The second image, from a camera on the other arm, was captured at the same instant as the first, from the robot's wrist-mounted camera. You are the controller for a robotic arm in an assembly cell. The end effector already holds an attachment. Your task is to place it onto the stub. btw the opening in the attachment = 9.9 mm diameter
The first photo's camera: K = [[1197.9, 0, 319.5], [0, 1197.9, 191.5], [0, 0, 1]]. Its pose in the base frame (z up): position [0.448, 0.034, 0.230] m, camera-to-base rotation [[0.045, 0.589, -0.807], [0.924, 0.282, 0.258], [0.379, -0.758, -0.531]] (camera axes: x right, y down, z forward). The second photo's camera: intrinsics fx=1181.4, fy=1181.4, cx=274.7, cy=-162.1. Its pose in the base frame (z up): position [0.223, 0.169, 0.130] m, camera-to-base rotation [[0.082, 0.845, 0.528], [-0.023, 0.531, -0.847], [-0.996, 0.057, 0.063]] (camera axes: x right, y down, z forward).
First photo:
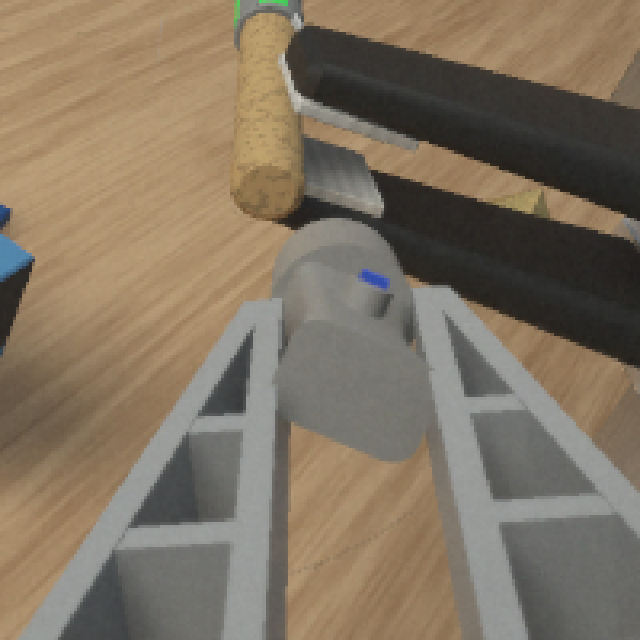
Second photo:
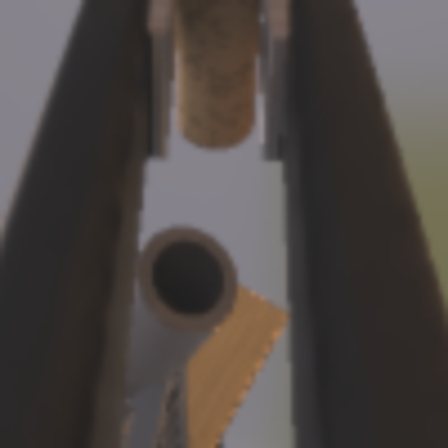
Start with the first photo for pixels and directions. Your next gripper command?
Tilt the attachment's rear end 21 degrees away from the camera, pivoting on its leading end. Move the attachment 7.5 mm left. Then slide it straight on.
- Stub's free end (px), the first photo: x=267, y=191
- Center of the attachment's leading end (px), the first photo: x=336, y=281
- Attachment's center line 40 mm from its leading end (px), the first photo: x=353, y=379
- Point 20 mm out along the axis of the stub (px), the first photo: x=266, y=276
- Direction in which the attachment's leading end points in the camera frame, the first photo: [-0.02, -0.11, 0.99]
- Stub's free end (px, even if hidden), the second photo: x=215, y=125
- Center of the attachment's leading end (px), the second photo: x=188, y=277
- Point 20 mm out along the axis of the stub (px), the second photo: x=213, y=226
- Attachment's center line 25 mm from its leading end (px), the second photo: x=130, y=348
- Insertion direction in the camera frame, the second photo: [0.05, -0.81, -0.59]
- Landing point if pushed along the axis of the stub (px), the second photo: x=189, y=171
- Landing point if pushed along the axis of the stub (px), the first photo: x=328, y=191
